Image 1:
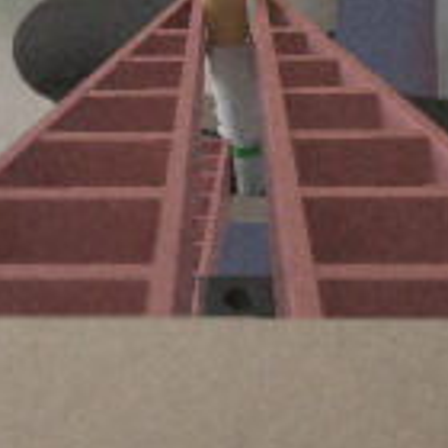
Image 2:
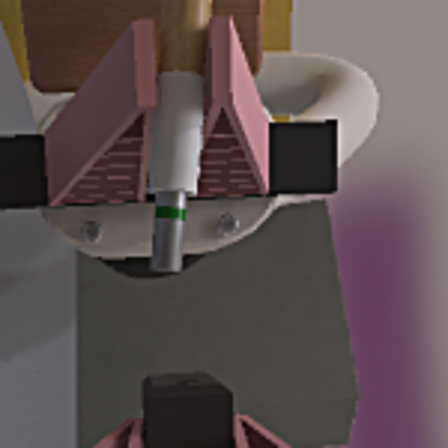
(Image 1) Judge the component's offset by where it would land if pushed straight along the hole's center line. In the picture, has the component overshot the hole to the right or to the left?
It has overshot to the right.

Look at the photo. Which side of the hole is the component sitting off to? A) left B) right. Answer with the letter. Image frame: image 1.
B

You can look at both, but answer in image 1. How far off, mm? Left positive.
-2.2 mm

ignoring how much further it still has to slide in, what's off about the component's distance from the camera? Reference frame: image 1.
it's too far

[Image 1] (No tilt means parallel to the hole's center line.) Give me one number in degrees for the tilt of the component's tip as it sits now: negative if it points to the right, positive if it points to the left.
-7.4°

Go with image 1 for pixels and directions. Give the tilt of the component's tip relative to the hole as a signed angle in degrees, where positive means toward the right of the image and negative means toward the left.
+7.4°

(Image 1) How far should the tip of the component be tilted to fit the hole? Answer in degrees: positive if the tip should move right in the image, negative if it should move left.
-7.4°
